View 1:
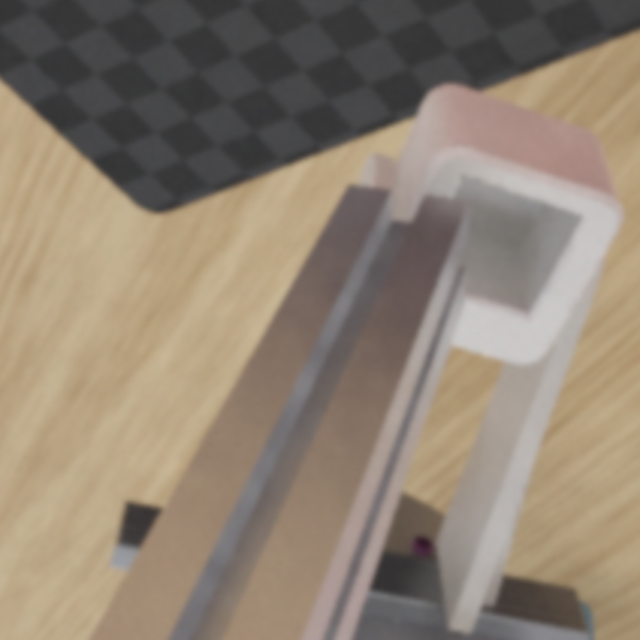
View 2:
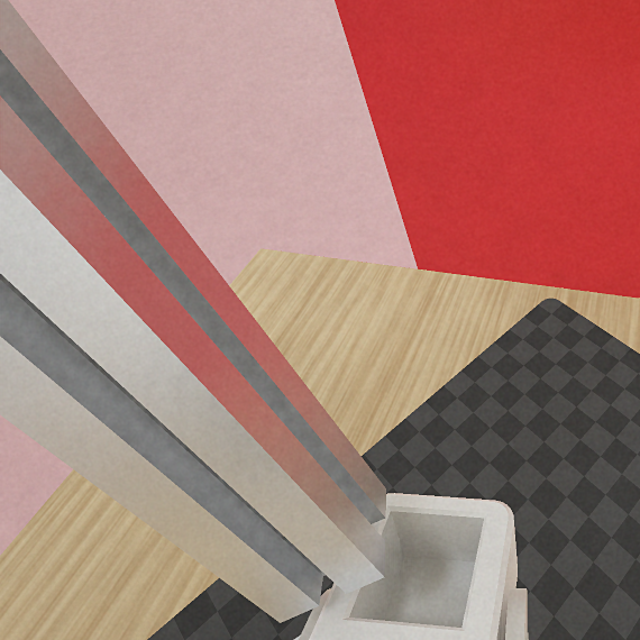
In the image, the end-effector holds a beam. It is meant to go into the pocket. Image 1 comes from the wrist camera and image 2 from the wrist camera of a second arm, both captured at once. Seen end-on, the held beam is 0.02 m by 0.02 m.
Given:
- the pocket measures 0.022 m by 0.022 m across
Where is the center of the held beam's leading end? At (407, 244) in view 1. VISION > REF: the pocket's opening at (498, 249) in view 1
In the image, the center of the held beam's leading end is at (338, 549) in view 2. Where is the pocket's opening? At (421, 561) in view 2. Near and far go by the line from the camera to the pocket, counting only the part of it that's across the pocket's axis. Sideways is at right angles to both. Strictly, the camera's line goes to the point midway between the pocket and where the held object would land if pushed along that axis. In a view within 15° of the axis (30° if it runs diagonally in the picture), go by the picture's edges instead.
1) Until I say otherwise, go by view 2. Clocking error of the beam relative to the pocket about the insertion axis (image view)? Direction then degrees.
CCW 21 deg
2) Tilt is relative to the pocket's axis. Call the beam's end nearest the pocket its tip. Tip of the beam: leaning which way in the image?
Right
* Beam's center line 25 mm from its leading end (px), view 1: (368, 332)
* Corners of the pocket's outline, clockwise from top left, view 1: (463, 178), (585, 218), (530, 316), (413, 280)
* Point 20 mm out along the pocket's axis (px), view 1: (509, 323)
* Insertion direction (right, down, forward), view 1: [0.00, -0.48, 0.88]
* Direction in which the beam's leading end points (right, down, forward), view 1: [0.25, -0.42, 0.87]
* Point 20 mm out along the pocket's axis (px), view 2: (405, 503)
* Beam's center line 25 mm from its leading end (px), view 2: (266, 476)
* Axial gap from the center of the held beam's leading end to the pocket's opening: 0.49 cm
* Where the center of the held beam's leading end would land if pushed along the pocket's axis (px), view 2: (344, 562)
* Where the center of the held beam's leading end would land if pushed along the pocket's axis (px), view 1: (406, 228)
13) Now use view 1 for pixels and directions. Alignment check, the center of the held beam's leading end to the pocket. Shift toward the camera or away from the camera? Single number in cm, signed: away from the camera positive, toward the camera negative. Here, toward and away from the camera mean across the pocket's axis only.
0.61
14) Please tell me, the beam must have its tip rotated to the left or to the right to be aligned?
To the left.
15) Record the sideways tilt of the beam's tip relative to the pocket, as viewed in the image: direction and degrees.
Right, 14°
